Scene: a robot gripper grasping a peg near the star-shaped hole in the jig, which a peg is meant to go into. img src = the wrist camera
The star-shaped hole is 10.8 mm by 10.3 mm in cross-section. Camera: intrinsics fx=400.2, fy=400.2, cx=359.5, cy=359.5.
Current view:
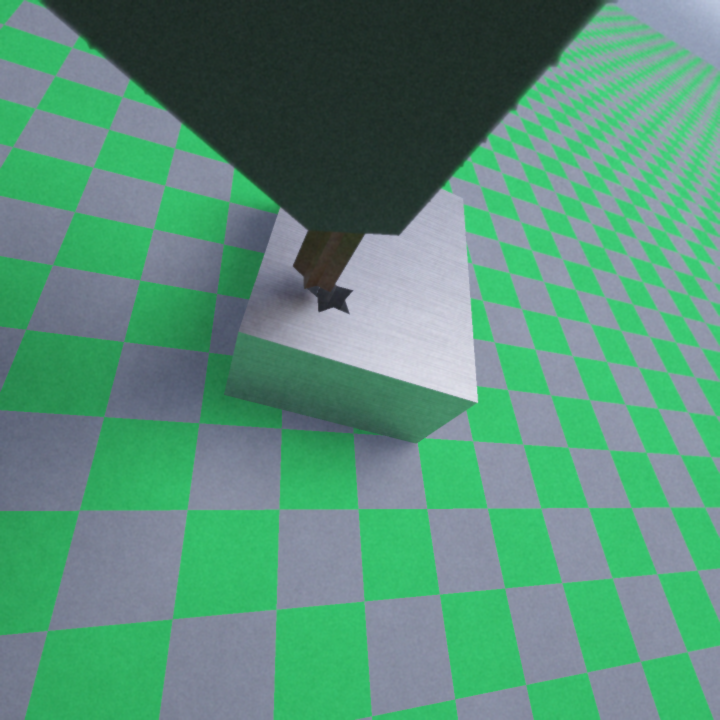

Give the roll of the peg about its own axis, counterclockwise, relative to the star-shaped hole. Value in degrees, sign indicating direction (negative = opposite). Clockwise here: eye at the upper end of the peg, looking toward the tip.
0.0

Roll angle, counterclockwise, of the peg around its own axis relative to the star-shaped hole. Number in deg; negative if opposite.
0.0

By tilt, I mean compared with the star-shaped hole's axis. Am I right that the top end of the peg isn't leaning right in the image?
No

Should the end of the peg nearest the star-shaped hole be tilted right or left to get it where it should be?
right

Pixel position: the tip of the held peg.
(314, 276)

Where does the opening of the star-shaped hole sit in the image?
(330, 295)

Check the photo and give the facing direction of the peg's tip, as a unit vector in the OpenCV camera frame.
[-0.40, 0.44, 0.80]

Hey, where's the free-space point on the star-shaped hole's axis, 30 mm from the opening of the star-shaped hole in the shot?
(395, 166)

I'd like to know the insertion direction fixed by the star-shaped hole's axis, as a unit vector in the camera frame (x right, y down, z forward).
[-0.37, 0.48, 0.79]

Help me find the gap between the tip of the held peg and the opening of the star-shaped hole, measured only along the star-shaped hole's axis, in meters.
0.0032 m

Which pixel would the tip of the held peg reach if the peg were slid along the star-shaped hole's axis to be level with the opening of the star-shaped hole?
(309, 286)

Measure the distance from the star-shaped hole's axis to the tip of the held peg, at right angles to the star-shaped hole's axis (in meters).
0.0045 m
